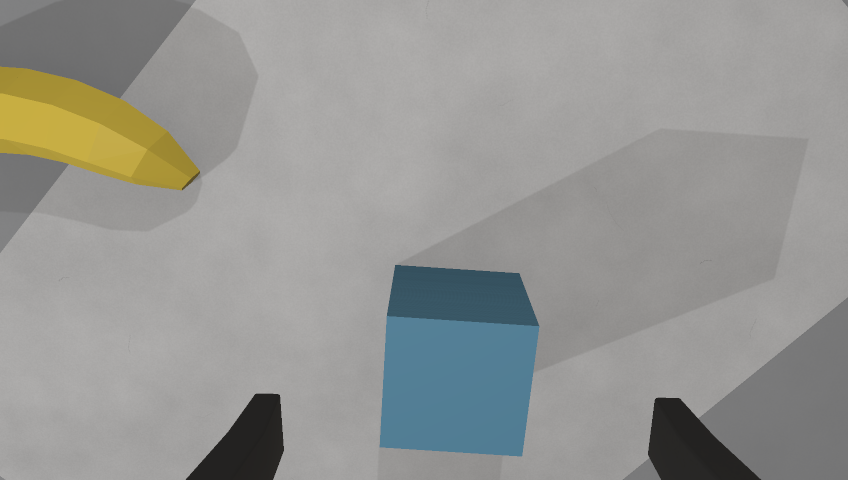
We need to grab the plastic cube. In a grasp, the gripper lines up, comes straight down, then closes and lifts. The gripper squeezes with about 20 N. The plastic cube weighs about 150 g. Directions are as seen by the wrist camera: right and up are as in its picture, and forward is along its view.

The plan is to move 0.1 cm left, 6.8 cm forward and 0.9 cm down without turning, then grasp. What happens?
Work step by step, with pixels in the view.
Open fingertips: (318, 394) and (582, 396)
Their height above the table: 5.2 cm
Way in: clear.
The fingers overlap it by 0.3 cm from their tips.
Width at the pads: 5.5 cm
Once gripped, the pads press on it head-on.
Weight: about 150 g
Center of mass: (454, 354), 0.5 cm horizontally from the middle of where it's gripped
The pads can hold that.
Answer: It's held firmly, and lifts cleanly.

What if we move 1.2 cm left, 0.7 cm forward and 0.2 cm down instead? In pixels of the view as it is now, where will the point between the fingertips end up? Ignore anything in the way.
(421, 426)

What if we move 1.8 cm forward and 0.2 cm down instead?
(462, 414)
